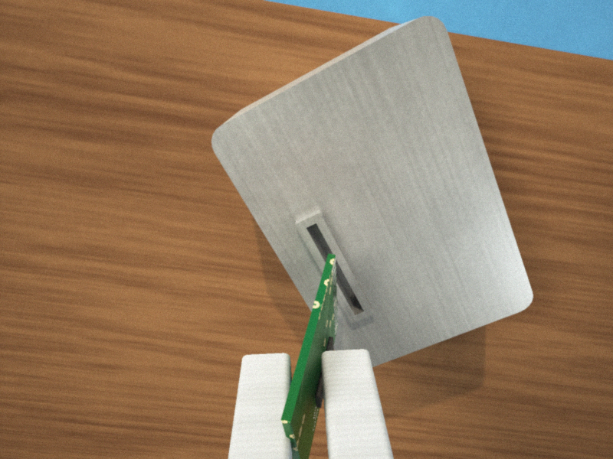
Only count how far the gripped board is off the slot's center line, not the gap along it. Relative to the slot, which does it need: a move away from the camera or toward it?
toward
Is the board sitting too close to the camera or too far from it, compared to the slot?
Too far
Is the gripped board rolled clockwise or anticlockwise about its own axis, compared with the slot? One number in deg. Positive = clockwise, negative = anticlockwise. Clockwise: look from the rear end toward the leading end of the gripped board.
25
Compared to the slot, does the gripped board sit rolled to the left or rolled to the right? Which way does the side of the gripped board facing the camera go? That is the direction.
Right
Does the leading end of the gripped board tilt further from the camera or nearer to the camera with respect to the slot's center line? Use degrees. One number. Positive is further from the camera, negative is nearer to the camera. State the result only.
-18
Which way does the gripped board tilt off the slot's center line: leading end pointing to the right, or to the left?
Right
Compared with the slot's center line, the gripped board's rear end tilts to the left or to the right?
Left
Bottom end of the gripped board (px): (333, 292)
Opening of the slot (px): (336, 271)
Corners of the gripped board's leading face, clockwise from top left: (328, 253), (335, 253), (338, 325), (332, 324)
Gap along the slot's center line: 6 mm
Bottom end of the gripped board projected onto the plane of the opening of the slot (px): (332, 279)
